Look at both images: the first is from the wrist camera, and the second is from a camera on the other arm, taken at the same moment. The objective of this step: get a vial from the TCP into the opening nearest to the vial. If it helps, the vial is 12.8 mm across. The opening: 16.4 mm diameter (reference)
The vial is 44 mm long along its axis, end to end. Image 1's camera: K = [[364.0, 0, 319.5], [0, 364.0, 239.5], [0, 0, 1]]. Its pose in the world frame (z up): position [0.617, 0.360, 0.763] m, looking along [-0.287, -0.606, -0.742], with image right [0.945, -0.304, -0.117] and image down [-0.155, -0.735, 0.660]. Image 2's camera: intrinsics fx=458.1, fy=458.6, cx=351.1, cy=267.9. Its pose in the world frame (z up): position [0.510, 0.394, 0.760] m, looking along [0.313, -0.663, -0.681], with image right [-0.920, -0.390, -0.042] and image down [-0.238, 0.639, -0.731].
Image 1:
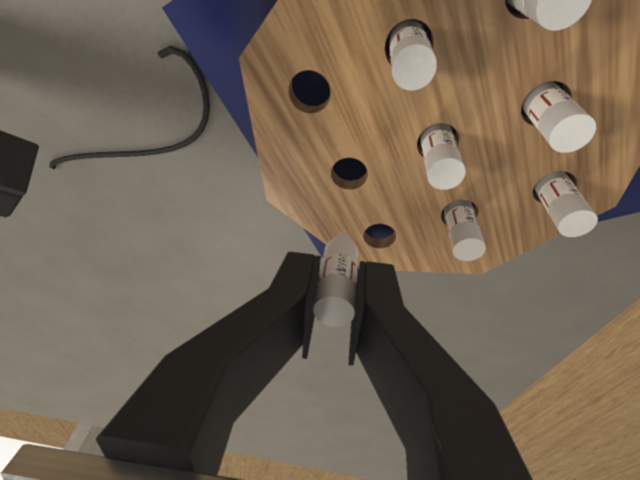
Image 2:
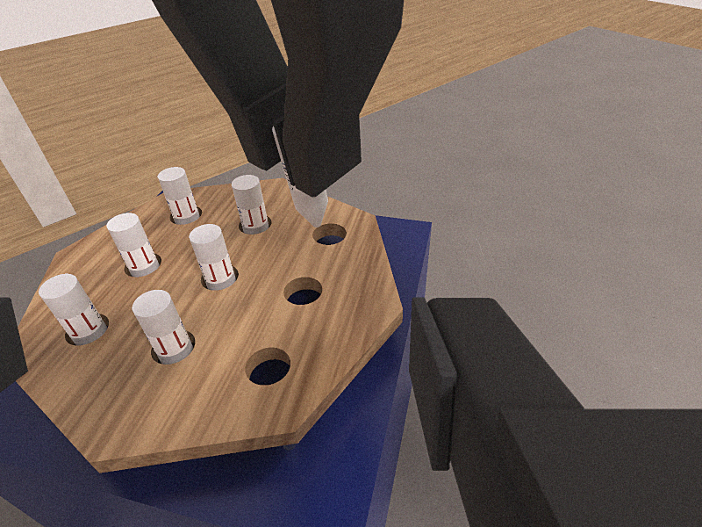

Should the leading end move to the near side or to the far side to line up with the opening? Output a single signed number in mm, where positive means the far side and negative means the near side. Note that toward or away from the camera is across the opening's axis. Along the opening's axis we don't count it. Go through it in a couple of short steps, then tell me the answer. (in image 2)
Image 2: leading end at (317, 224), opening at (303, 290)
Image 1: leading end at (343, 235), opening at (349, 174)
Let g be the gap along the axis, d the offset away from image 2's camera, and s the offset to the right in image 2
s ≈ 9.3 mm
In image 2 it looks 24.6 mm out along the axis: 0.71 g + 0.71 d - 0.02 s = 24.6
In image 1 it looks 0.3 mm across the axis (right is positive): 0.79 d - 0.61 s = 0.3
Solving: g = 27.3 mm, d = 7.6 mm
Final answer: -7.6

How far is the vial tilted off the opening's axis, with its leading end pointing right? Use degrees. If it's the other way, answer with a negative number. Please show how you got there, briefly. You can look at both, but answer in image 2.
Leading end at (317, 224)
10 mm back along its center line: (312, 205)
If it were straight, that would be at (314, 203)
The difference has a component of 2.7 px left
At about 2.65 px/mm, that's 2.7 / 2.65 = 1.0 mm
Its tail end leans asin(1.0 / 10) = 6° that way, so its leading end points right
Final answer: 6

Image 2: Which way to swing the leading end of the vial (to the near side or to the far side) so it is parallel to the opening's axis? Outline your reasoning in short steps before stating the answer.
If it were straight, the vial would be seen about 53° from end-on
It's seen about 48° from end-on
Its tail end leans 53 - 48 = 5° to the near side, so its leading end points to the far side
Final answer: near side

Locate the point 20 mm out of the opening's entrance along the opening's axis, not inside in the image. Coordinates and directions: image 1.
(346, 200)

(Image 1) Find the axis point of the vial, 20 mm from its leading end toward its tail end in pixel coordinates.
(339, 264)

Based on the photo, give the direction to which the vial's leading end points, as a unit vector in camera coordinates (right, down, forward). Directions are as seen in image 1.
[0.12, -0.55, 0.83]

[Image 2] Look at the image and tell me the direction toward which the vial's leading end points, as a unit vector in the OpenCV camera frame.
[0.13, 0.65, 0.75]

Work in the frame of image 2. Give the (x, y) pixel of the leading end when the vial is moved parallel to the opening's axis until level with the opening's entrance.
(323, 275)

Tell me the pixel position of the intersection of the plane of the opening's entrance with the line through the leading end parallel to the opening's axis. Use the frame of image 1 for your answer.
(347, 196)

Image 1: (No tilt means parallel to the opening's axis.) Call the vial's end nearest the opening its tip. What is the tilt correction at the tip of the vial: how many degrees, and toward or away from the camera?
8° toward the camera
